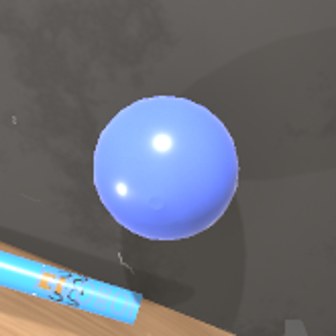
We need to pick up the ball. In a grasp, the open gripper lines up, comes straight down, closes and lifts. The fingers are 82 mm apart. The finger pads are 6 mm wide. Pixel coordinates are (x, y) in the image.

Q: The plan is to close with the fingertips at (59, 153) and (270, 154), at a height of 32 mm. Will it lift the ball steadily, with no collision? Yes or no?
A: Yes
